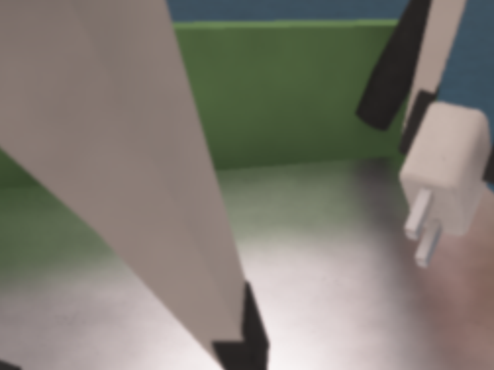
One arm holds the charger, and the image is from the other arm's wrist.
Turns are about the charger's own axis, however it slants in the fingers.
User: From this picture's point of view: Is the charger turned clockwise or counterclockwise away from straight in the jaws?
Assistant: counterclockwise
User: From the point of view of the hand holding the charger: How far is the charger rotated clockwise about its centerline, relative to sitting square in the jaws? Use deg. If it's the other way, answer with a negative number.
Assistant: +17
